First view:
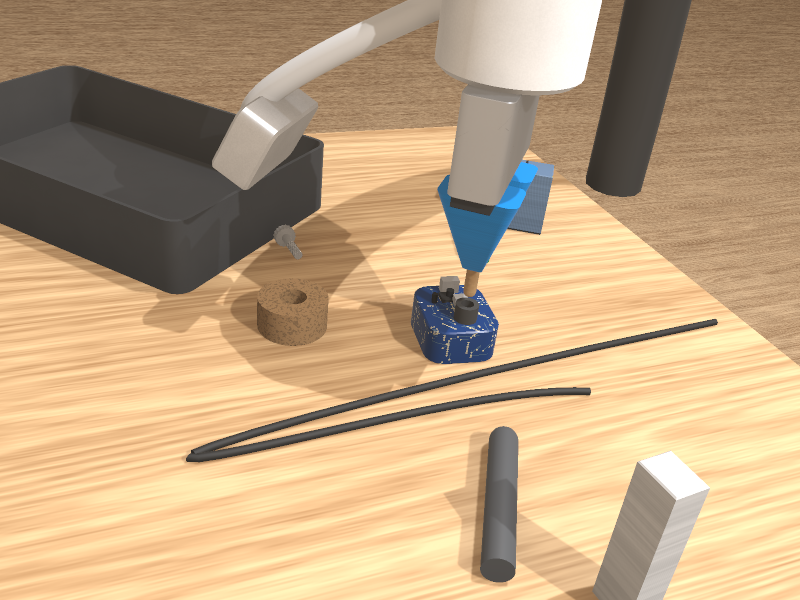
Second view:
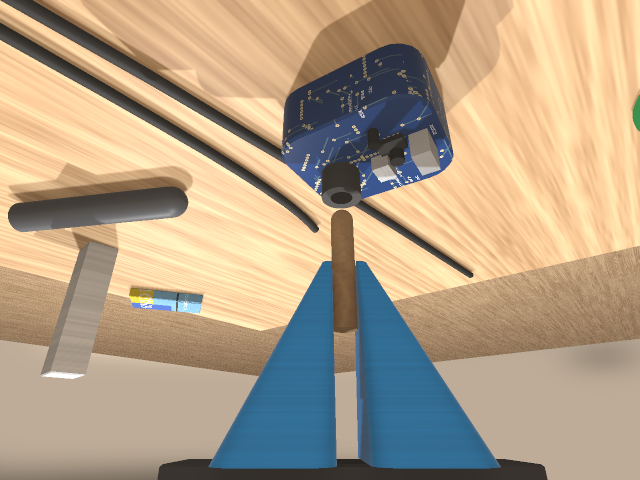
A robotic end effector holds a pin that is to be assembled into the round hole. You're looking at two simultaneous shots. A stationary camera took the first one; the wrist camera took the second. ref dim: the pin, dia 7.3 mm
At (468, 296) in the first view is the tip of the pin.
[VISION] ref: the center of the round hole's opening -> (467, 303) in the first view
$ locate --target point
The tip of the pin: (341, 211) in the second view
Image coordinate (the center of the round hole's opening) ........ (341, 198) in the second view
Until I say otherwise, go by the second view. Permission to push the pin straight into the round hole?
Yes. It's lined up and straight, so slide it straight in.
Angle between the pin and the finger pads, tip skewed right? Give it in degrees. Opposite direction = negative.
0
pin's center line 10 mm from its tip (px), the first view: (471, 281)
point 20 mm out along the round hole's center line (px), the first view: (472, 273)
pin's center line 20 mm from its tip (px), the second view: (343, 266)
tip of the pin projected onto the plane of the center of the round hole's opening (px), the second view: (341, 198)
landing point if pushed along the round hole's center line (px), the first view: (467, 303)
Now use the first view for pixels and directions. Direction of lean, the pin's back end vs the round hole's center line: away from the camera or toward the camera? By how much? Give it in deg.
0 degrees
